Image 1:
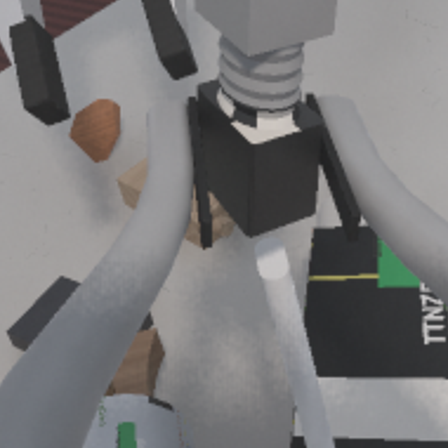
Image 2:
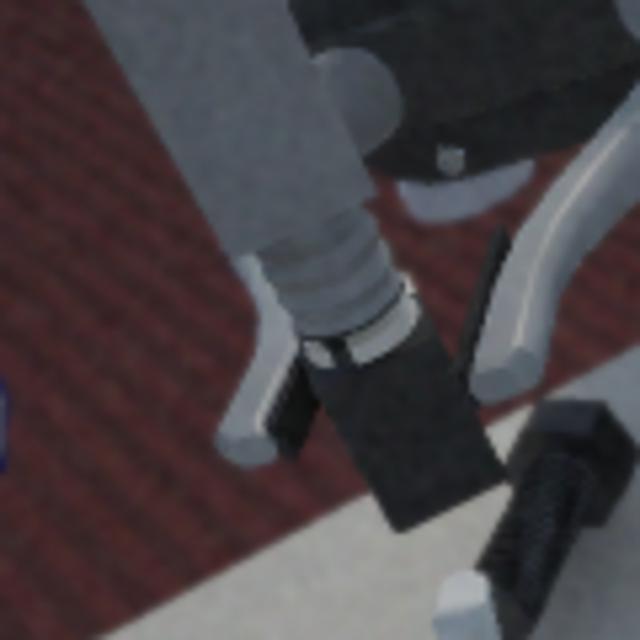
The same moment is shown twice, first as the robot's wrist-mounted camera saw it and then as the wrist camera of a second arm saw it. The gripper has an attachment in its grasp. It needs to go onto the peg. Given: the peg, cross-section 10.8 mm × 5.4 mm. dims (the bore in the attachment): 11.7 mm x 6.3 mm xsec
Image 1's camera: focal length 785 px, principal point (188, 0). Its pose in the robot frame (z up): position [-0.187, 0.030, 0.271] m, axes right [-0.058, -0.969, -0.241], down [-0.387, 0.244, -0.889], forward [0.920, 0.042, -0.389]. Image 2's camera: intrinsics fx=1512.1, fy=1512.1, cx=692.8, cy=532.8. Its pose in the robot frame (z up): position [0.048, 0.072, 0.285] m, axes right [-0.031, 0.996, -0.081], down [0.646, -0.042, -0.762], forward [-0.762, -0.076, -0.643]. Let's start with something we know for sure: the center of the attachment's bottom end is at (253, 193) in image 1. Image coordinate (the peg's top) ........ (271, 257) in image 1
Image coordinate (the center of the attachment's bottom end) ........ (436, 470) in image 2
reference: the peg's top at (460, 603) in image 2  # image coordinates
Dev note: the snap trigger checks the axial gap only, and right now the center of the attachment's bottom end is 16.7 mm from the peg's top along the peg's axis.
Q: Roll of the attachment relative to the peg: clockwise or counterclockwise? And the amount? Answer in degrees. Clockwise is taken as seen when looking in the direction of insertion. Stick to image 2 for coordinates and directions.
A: counterclockwise, 23 degrees

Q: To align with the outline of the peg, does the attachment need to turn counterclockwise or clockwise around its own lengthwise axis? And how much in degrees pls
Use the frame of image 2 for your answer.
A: clockwise, 23 degrees

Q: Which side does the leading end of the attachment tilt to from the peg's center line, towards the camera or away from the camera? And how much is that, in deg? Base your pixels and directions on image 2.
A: towards, 7 degrees

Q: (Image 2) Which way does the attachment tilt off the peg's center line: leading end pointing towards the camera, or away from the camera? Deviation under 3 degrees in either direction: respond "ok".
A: towards

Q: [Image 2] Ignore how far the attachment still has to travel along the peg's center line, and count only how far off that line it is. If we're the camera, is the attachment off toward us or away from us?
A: away from us

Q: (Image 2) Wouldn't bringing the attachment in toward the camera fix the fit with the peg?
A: Yes

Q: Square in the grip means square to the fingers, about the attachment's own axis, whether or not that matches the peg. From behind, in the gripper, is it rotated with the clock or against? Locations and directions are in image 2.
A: against

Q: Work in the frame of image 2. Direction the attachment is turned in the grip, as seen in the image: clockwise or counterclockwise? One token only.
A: counterclockwise

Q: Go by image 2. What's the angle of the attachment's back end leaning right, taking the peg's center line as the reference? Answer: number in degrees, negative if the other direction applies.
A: -12
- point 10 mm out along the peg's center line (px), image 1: (260, 214)
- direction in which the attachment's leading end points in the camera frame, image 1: [0.00, 0.90, 0.43]
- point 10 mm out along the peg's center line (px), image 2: (443, 535)
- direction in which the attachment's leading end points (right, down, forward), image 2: [0.32, 0.76, 0.57]
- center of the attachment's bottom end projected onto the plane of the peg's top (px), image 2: (464, 586)
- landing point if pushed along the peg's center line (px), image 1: (273, 268)

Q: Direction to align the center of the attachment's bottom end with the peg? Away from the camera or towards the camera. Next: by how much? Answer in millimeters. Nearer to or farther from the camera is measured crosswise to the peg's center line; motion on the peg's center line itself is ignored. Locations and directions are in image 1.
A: away, 2.8 mm

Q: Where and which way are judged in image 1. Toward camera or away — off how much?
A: 2.8 mm toward the camera.
